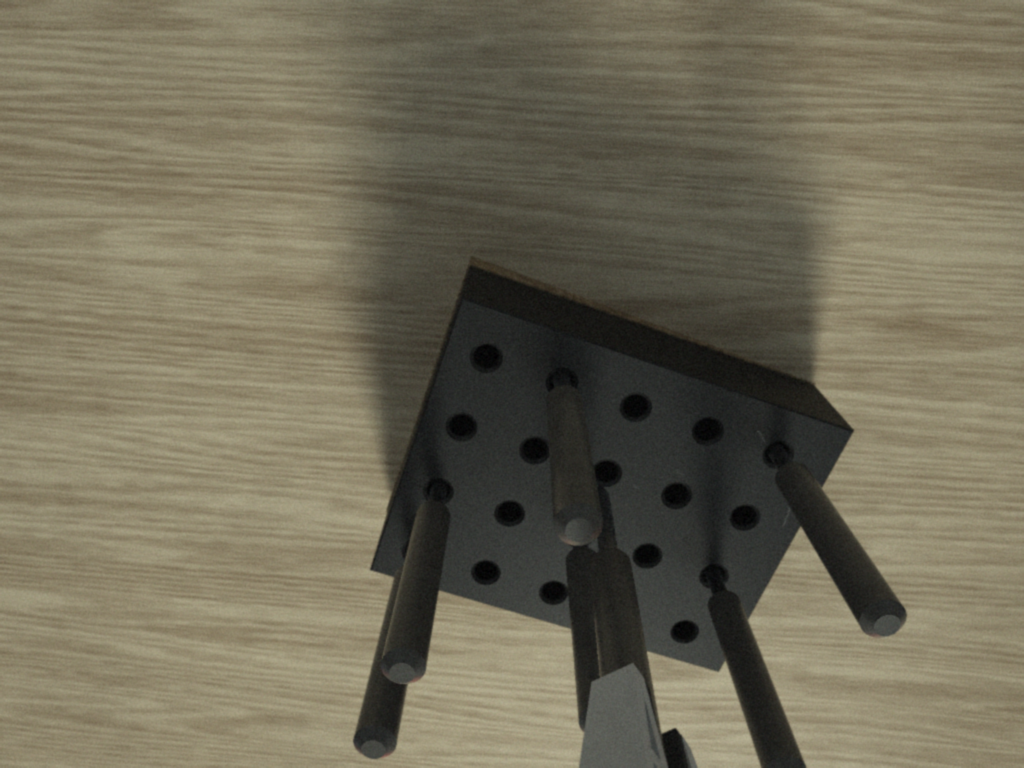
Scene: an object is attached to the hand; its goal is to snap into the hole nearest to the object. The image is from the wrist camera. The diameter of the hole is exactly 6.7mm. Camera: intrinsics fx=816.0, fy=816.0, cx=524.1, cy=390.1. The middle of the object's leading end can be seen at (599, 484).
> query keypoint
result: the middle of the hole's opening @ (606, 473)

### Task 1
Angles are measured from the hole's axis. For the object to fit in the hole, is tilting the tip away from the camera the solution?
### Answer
No

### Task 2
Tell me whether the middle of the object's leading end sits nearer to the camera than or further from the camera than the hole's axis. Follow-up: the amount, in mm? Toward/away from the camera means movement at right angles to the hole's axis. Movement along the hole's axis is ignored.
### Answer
3 mm nearer

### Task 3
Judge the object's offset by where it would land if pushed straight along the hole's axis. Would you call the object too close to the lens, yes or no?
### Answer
Yes

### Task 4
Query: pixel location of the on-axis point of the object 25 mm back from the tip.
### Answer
(606, 534)

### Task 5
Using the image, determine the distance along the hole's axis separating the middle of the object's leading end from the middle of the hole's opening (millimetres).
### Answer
11

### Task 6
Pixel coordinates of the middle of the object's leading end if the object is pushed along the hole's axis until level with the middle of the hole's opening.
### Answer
(596, 466)

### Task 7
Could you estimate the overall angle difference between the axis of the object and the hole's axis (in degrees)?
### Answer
2
